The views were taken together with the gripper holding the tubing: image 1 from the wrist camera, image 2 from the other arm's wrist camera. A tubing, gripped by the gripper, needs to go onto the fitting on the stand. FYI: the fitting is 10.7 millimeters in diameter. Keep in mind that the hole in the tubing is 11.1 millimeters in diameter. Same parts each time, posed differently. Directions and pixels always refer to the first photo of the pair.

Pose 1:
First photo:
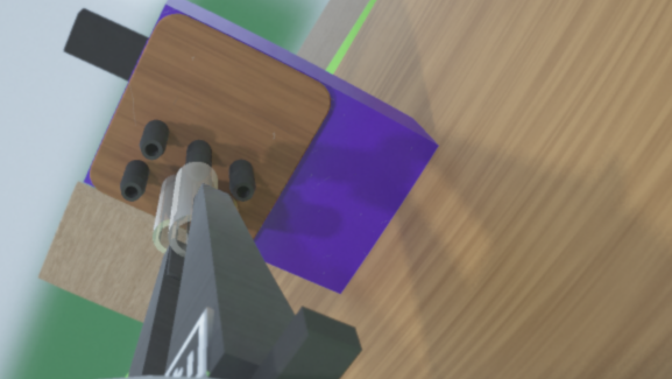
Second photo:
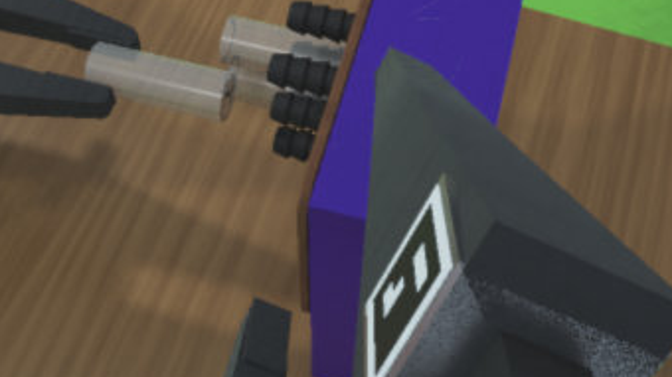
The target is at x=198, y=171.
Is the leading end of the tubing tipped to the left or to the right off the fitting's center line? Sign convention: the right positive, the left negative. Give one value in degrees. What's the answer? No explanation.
0
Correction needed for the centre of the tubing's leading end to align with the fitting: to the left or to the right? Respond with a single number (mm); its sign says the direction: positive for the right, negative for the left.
+0.3
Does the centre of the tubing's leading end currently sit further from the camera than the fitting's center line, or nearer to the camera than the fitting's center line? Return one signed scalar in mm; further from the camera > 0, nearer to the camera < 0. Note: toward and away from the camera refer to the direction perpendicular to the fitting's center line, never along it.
-1.8
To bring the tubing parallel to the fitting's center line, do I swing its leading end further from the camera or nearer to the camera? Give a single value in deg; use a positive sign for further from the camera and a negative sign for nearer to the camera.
0
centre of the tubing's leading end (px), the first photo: x=196, y=181

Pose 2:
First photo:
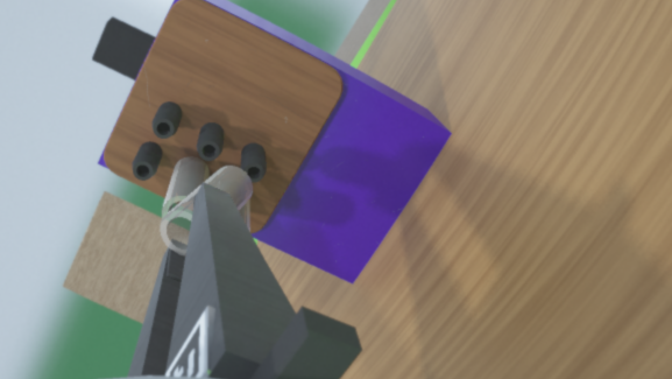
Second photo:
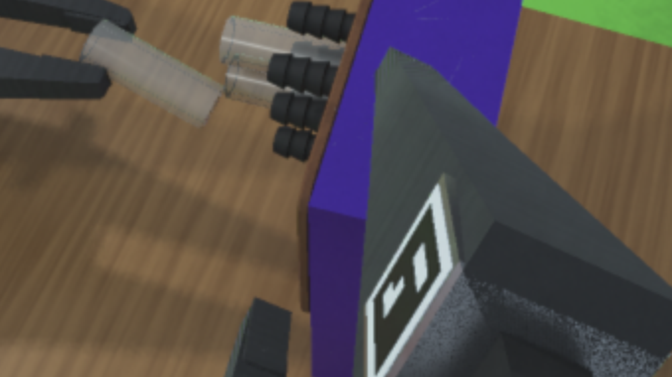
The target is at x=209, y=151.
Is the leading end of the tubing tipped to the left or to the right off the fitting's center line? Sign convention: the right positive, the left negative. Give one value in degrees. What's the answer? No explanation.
+20
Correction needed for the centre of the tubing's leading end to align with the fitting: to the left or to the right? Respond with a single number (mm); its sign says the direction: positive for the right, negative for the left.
-10.4
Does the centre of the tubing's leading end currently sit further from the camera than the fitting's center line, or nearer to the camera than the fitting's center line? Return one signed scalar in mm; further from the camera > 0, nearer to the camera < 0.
+5.0
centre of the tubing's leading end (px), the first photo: x=233, y=185
